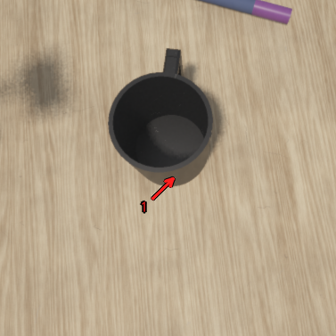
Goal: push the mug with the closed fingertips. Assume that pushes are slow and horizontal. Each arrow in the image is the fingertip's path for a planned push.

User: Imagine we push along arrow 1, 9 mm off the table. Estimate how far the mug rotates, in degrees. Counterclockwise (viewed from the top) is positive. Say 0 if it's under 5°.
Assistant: 8
